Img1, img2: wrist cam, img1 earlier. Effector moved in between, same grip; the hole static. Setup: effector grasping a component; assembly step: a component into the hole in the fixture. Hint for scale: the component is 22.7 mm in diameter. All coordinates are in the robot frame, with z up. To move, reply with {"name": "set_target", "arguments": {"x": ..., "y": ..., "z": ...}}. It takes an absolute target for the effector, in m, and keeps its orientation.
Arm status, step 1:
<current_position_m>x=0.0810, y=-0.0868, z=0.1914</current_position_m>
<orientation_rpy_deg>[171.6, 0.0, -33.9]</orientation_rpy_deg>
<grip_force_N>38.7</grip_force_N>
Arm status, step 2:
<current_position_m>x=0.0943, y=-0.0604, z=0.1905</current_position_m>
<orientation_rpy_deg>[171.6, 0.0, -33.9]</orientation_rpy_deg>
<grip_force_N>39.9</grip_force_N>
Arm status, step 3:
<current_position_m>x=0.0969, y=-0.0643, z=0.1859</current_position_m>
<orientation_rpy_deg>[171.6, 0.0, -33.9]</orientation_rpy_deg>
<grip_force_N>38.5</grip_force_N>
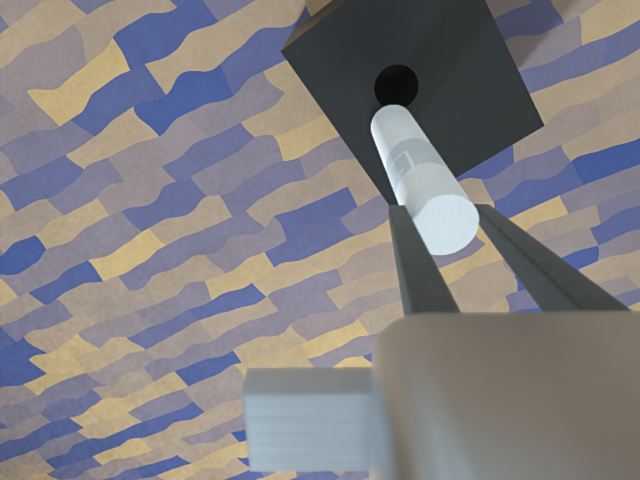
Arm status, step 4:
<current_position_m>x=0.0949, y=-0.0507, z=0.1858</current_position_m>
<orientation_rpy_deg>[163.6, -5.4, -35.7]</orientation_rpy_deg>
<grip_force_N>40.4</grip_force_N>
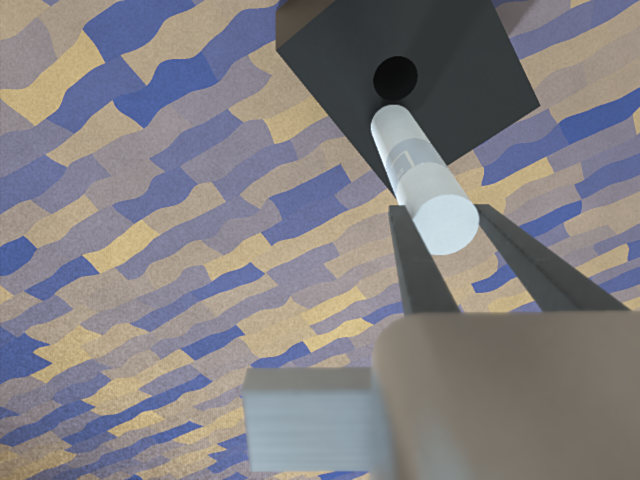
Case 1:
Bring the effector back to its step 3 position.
{"name": "set_target", "arguments": {"x": 0.0969, "y": -0.0643, "z": 0.1859}}
